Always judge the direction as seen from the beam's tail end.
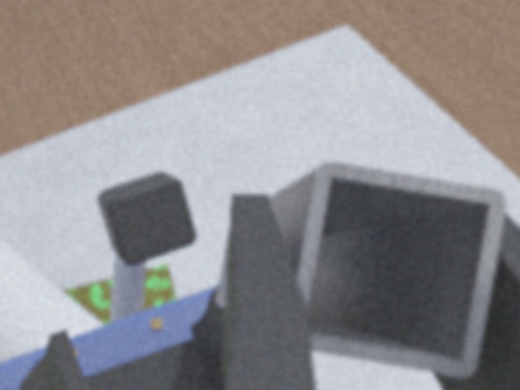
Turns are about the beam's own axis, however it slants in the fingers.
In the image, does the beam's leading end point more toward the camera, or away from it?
Away
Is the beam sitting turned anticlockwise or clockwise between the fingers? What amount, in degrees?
10° clockwise
